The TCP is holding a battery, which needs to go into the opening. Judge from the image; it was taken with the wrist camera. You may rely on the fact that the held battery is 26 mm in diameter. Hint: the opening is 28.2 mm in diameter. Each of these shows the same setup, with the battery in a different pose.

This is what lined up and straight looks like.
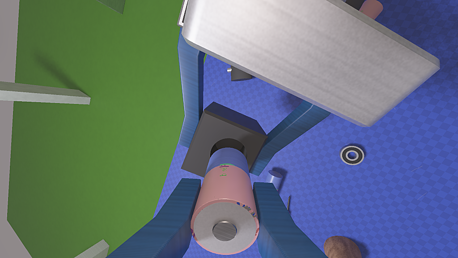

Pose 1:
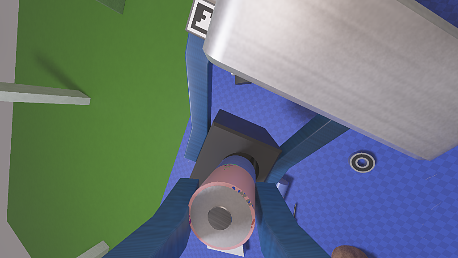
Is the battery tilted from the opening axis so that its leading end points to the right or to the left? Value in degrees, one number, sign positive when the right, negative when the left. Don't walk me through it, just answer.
7
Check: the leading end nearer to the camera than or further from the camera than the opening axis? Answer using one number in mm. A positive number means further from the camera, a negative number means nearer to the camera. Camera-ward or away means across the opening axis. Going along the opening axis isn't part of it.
-0.3
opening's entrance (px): (239, 170)
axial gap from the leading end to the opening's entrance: 4.8 mm

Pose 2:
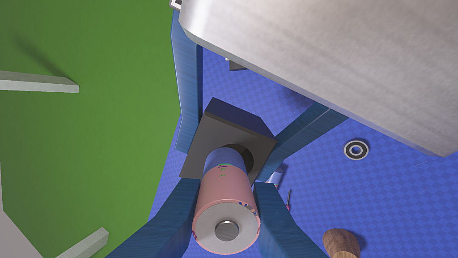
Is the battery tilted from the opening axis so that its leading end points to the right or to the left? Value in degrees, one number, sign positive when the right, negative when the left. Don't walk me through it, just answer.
-2
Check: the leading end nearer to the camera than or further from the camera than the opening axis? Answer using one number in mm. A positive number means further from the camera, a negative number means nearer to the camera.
1.1
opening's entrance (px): (232, 162)
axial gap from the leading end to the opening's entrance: 1.0 mm

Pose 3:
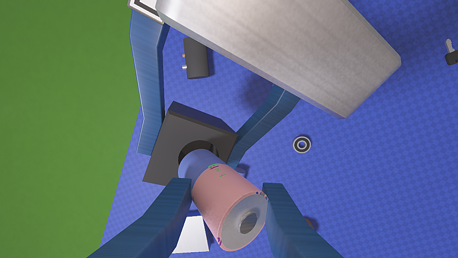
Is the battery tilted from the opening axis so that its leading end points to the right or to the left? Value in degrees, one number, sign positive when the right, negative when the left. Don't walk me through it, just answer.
-17
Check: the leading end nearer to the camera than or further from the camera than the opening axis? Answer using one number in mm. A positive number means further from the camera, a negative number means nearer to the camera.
1.2
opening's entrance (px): (199, 159)
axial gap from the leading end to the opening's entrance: 9.6 mm

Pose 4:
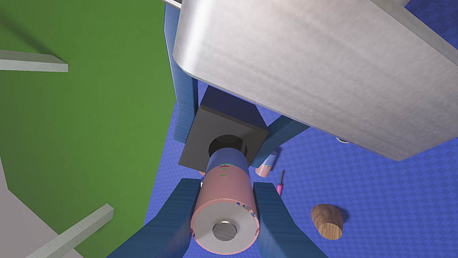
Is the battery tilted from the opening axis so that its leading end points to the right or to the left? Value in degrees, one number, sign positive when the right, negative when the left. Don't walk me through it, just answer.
2
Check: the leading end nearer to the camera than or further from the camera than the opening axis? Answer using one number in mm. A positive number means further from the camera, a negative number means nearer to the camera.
3.3
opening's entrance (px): (227, 151)
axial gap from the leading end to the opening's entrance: 11.4 mm

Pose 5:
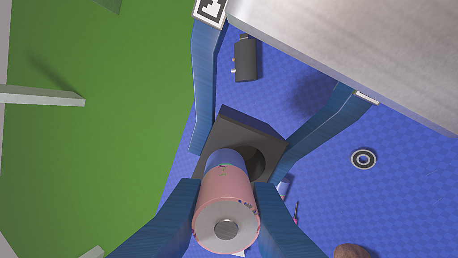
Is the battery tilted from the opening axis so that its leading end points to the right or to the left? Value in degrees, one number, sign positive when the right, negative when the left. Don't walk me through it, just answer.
-2
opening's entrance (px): (244, 164)
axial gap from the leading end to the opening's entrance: 1.7 mm

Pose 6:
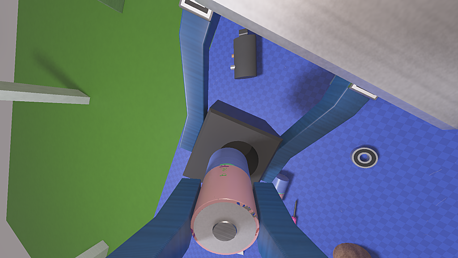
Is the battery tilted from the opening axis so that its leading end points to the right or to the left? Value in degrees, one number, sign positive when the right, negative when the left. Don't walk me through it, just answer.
0
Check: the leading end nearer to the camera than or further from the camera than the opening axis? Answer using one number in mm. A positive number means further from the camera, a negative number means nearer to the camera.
3.2
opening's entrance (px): (237, 160)
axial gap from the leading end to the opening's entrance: 0.2 mm

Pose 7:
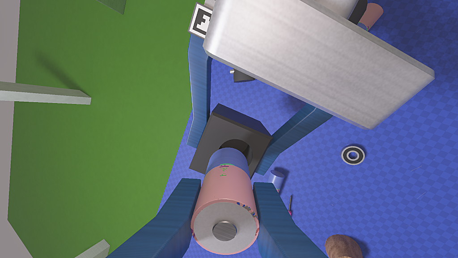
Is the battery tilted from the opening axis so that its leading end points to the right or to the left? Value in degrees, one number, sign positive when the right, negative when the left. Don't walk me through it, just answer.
0
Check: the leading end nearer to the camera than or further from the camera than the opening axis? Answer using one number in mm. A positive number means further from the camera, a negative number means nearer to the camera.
-2.2
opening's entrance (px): (234, 155)
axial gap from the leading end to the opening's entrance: 20.3 mm
